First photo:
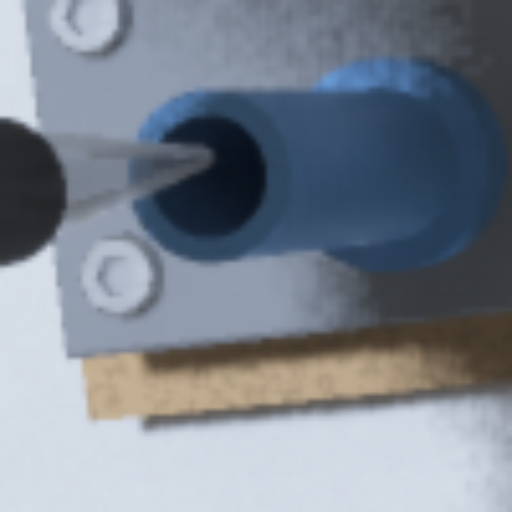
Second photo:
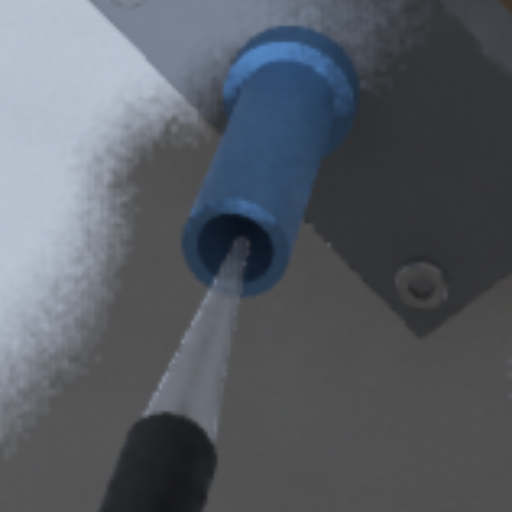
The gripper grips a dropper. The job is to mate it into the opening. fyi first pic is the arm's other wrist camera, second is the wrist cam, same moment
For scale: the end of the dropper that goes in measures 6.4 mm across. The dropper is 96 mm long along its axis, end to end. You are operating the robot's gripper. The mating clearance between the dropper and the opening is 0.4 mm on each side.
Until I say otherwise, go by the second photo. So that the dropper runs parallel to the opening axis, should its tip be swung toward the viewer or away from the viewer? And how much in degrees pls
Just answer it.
3 degrees away
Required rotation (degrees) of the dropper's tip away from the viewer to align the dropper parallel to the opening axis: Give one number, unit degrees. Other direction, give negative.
3
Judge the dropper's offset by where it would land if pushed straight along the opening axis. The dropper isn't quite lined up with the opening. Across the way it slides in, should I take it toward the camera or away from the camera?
away
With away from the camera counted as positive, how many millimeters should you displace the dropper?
1.0 mm
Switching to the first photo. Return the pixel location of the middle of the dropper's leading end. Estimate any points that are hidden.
[202, 157]
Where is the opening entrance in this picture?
[207, 176]
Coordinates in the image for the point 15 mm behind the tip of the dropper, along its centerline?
[110, 173]
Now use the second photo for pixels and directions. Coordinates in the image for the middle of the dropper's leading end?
[242, 242]
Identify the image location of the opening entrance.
[235, 248]
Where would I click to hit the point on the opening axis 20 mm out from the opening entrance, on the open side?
[191, 366]
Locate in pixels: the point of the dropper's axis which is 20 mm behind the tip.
[198, 371]
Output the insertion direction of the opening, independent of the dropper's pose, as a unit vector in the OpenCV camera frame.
[0.22, -0.26, 0.94]
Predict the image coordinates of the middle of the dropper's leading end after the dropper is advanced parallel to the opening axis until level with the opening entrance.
[242, 241]
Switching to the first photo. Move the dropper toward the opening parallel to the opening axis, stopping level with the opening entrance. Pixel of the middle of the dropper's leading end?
[204, 157]
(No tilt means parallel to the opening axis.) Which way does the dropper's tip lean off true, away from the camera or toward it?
Away
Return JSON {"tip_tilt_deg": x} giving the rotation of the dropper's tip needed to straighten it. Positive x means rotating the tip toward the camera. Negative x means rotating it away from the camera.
{"tip_tilt_deg": 2}
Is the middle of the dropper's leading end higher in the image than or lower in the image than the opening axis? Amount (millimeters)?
1.1 mm higher
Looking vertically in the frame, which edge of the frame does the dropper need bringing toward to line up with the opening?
The bottom edge
